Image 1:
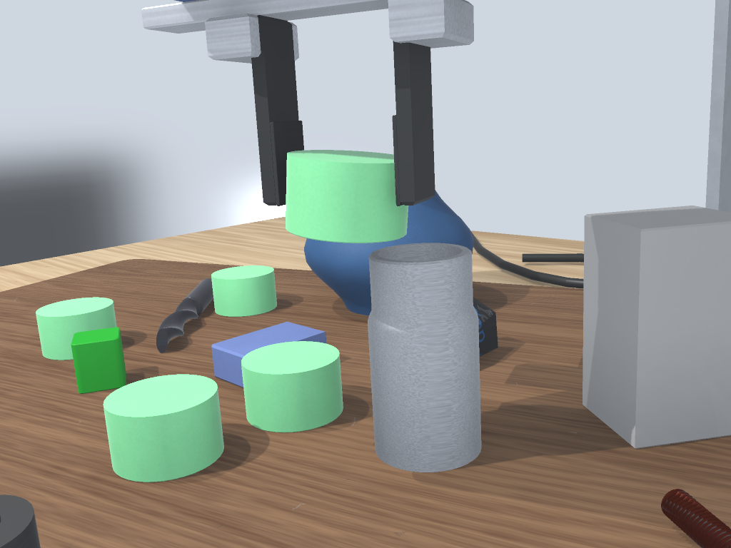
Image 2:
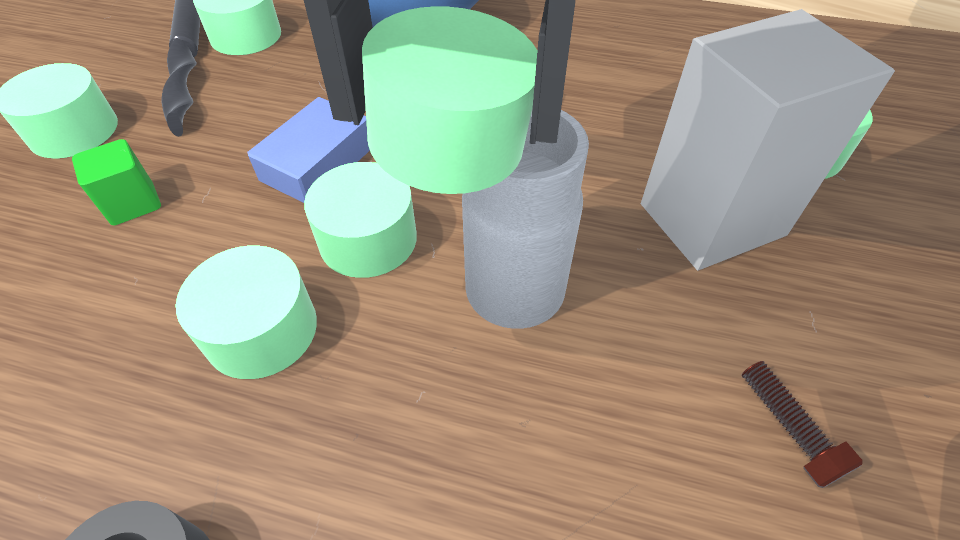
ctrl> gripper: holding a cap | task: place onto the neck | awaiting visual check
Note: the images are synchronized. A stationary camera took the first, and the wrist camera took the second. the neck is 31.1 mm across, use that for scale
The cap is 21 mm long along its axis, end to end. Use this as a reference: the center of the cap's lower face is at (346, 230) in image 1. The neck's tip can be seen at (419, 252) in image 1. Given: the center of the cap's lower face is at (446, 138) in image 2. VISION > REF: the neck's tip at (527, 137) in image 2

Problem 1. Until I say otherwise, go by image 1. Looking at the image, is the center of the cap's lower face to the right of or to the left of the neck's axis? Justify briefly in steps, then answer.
Lower end at (346, 230), neck at (419, 252)
Gap along the axis ≈ 8.9 mm
Pushed straight on, it lands at (348, 259)
Its miss has a component of 72.1 px to the left
Scale that way ≈ 3.35 px/mm
Offset = 72.1 / 3.35 = 21.5 mm
Answer: Left
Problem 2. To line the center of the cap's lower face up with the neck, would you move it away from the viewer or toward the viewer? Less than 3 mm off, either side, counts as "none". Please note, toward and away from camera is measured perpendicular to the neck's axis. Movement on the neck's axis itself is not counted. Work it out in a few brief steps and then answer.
Image 1: lower end at (346, 230), neck at (419, 252)
Image 2: lower end at (446, 138), neck at (527, 137)
Let g be the gap along the axis, d the offset away from image 1's camera, and s the offset to the right in image 1
s ≈ -21.6 mm
In image 1 it looks 7.3 mm out along the axis: 0.98 g + 0.19 d + 0.01 s = 7.3
In image 2 it looks -1.3 mm out along the axis: 0.77 g + 0.6 d + 0.21 s = -1.3
Solving: g = 8.8 mm, d = -5.9 mm
Answer: Away
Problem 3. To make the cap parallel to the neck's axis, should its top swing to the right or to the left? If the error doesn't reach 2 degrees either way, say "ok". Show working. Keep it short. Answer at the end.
Lower end at (346, 230)
20 mm back along its center line: (349, 161)
If it were straight, that would be at (341, 161)
The difference has a component of 7.4 px to the right
At about 3.5 px/mm, that's 7.4 / 3.5 = 2.1 mm
Its top leans asin(2.1 / 20) = 6° that way, so its lower end points to the left
Answer: Left
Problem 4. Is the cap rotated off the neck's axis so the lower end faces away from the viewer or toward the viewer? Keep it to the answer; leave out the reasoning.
Away
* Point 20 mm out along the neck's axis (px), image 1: (417, 185)
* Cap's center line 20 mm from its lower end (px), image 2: (452, 60)
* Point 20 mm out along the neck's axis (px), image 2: (532, 67)
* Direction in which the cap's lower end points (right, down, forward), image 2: [-0.11, 0.60, 0.80]
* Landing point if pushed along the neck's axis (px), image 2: (448, 167)
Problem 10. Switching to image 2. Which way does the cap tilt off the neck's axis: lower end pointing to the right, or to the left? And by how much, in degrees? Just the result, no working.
Left, 6 degrees
